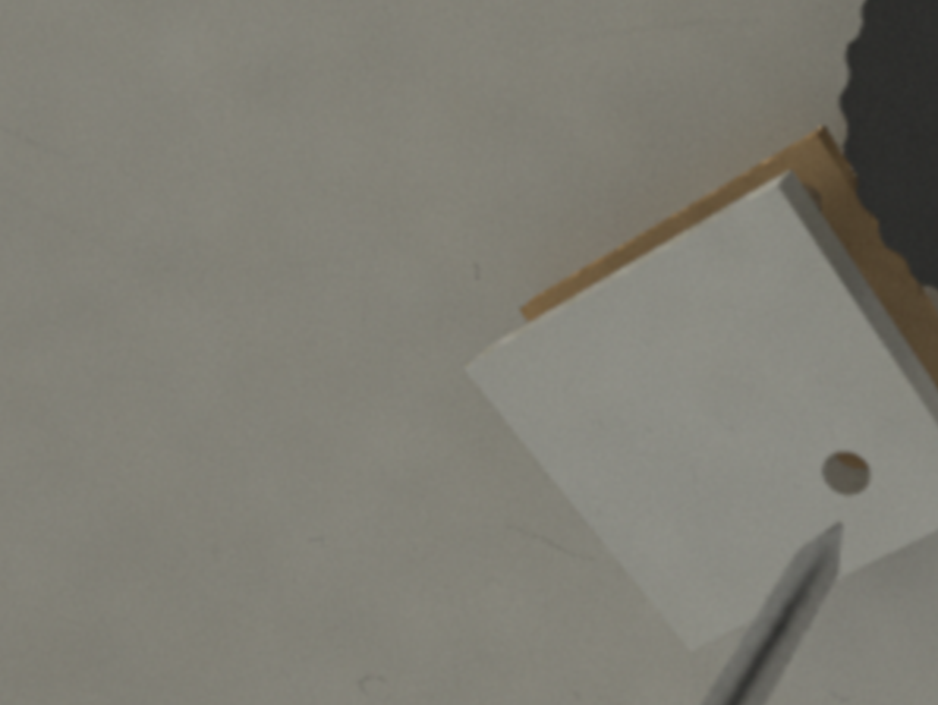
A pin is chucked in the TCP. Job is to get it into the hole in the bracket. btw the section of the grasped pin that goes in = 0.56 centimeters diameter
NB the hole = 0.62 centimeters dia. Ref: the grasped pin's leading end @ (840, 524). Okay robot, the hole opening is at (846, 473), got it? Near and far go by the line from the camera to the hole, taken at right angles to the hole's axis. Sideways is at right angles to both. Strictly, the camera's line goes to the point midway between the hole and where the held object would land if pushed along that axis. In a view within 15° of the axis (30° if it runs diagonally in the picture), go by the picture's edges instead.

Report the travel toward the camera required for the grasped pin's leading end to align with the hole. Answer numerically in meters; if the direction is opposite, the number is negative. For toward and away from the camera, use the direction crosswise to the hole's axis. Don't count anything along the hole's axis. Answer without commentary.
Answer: 0.001

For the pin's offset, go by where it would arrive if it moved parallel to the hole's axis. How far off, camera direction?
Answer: 1 mm too far from the camera.

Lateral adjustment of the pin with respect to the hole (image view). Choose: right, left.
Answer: Left

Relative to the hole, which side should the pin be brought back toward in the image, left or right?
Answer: Left

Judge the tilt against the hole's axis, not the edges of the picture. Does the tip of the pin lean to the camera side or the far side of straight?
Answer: It leans to the camera side, by 8°.

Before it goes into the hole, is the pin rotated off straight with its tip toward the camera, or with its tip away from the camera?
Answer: It's rotated with its tip toward the camera.

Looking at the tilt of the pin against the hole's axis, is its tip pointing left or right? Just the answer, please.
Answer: right

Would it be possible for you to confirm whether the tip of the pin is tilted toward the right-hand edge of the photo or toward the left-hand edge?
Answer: It is tilted toward the right-hand edge.
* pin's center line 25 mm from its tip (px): (758, 663)
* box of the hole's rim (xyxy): [821, 451, 870, 495]
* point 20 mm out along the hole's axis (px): (809, 557)

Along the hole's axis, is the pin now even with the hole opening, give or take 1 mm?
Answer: no
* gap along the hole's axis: 0.010 m
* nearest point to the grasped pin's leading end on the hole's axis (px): (829, 512)
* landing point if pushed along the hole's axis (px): (856, 485)
